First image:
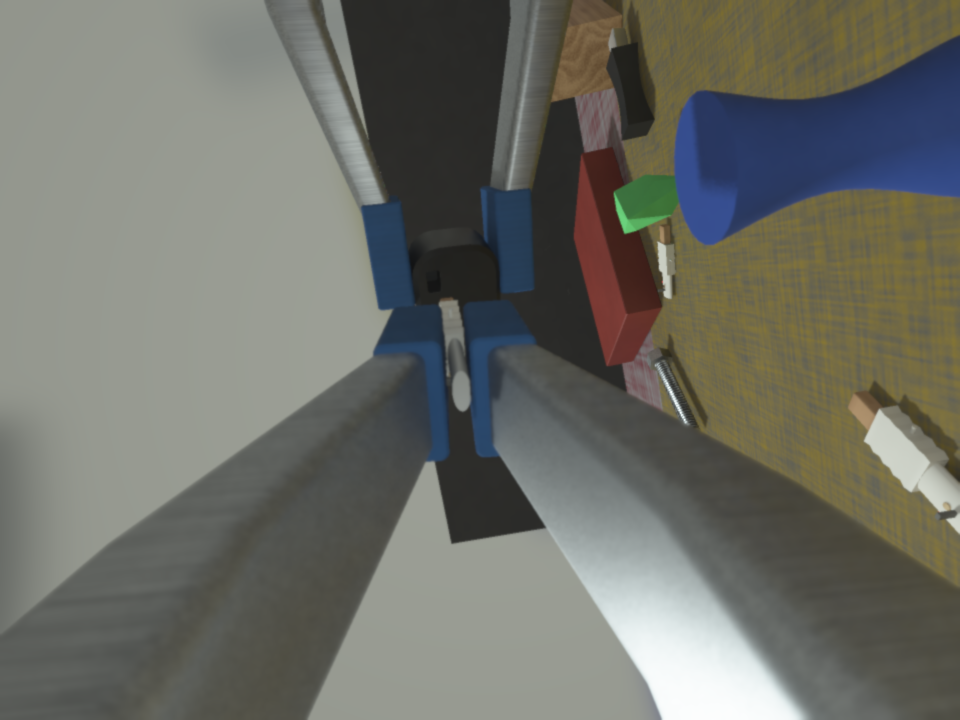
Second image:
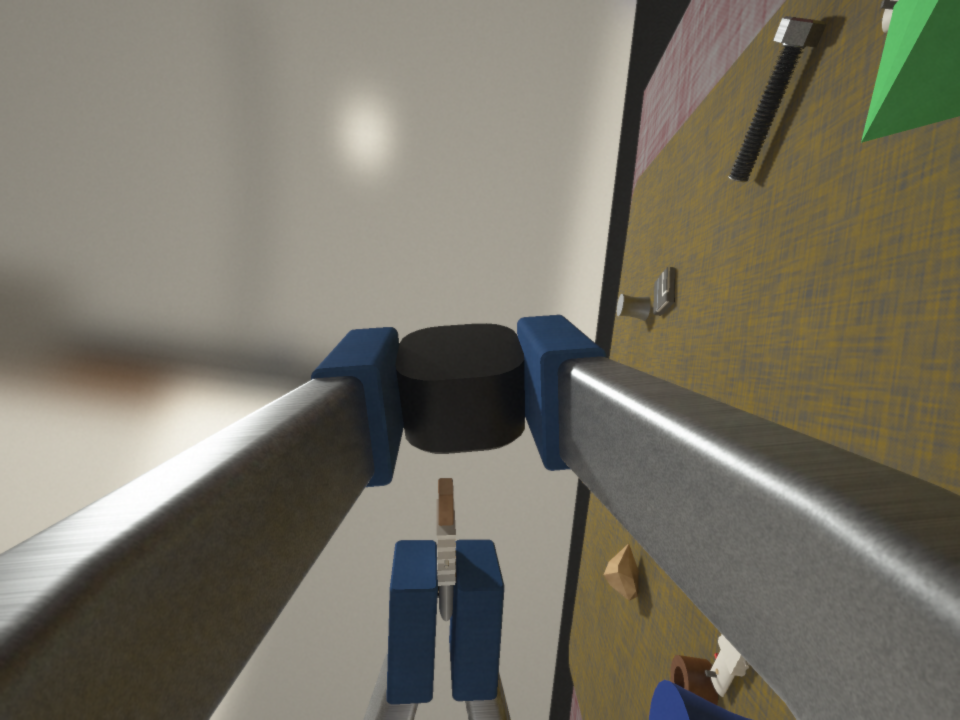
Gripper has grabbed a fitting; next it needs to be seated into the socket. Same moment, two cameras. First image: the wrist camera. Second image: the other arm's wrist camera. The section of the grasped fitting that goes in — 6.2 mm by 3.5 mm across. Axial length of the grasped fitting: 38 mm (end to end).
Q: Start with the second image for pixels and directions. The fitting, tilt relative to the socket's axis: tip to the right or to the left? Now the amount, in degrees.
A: right, 5°
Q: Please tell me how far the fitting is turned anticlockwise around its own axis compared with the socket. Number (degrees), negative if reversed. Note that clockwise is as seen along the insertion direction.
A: -1
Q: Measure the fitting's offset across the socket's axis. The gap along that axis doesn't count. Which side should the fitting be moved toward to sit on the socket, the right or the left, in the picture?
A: left
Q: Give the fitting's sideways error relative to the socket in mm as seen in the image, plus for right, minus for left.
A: +1.5 mm
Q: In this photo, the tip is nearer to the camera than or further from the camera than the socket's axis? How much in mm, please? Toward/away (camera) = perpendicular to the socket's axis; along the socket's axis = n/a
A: further, 1.1 mm
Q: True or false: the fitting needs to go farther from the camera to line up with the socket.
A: False
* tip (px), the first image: [447, 308]
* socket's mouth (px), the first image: [433, 282]
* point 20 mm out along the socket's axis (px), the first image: [444, 313]
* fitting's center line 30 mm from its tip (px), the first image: [458, 370]
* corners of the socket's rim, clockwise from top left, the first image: [425, 272], [439, 270], [441, 291], [428, 293]
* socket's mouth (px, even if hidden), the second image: [433, 433]
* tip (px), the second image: [445, 486]
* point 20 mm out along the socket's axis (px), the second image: [441, 505]
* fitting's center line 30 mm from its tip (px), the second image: [446, 582]
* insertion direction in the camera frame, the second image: [-0.05, -0.91, -0.41]
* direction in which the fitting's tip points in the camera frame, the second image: [0.03, -0.92, -0.39]
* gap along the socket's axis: 15.3 mm
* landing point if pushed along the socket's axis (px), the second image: [440, 429]
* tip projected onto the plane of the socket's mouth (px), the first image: [439, 285]
